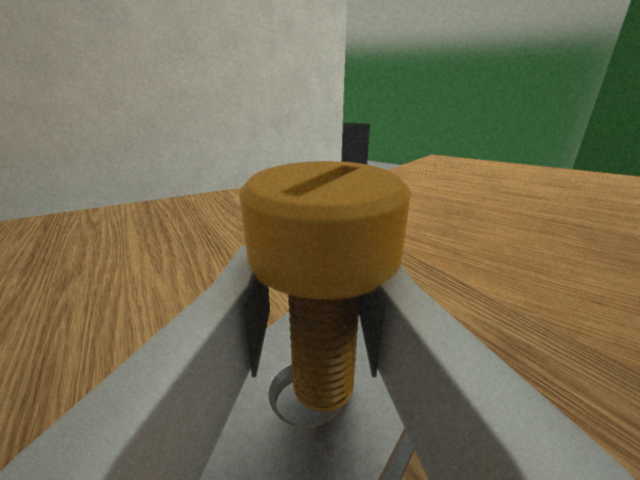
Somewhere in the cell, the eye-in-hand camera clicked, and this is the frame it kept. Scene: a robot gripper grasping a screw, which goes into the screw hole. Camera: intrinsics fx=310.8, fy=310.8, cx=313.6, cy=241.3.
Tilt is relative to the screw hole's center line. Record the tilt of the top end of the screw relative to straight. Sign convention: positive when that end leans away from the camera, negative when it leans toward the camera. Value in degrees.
-3°
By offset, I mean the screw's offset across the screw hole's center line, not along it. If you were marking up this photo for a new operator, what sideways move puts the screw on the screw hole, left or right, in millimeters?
Left, 5.3 mm
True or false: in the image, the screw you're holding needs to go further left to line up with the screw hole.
True
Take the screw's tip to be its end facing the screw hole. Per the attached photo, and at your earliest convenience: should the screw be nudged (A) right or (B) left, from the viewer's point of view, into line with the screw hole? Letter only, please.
B
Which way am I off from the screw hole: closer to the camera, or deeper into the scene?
Deeper into the scene.
